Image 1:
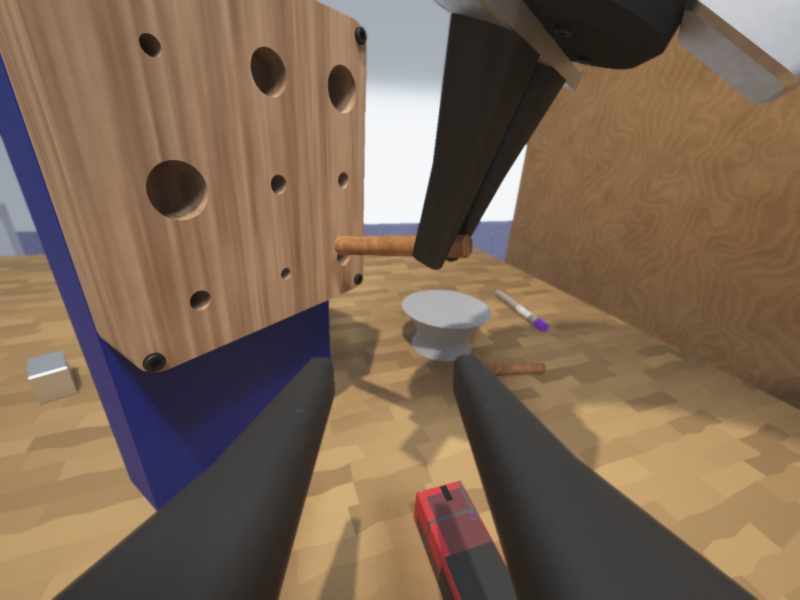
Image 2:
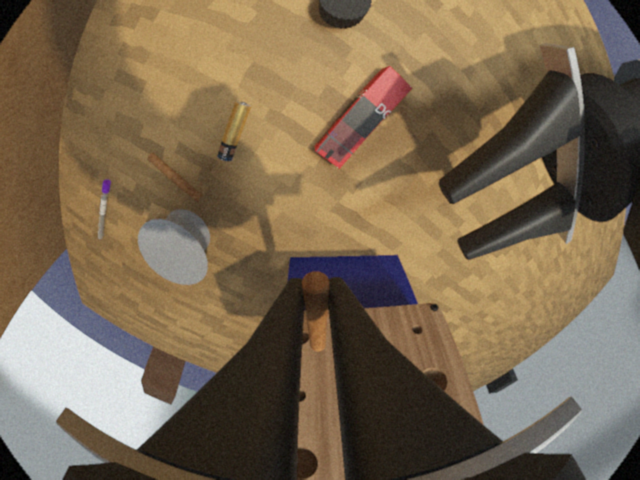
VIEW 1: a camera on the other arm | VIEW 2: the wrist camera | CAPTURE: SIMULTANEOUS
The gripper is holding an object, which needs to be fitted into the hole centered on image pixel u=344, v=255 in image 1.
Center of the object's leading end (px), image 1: [339, 245]
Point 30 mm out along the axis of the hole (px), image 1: [387, 267]
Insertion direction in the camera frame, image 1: [-0.83, -0.27, 0.49]
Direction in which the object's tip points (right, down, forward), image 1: [-0.83, -0.09, 0.55]
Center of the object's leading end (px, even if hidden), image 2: [317, 344]
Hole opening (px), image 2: [300, 337]
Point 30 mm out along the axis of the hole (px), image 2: [297, 310]
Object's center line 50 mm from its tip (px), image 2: [316, 307]
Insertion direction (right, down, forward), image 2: [0.00, 0.82, 0.58]
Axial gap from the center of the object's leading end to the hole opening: 7.2 mm
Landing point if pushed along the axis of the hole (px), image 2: [317, 349]
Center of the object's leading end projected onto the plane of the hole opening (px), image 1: [329, 242]

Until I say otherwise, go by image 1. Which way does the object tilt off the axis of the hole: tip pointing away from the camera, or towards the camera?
Away

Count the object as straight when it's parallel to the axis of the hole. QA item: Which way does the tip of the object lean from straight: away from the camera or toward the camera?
The tip leans 4° away from the camera.

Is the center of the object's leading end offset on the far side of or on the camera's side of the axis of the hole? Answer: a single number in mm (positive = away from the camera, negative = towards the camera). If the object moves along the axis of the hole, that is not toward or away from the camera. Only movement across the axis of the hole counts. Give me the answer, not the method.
-13.8

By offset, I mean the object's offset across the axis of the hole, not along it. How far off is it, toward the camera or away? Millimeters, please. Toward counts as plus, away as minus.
+13.8 mm

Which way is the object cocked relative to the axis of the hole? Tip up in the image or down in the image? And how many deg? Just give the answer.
Down, 10°

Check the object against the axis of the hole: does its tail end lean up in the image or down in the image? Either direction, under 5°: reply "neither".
Up

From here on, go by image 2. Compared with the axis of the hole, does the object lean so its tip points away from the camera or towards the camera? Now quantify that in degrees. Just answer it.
Away, 11°
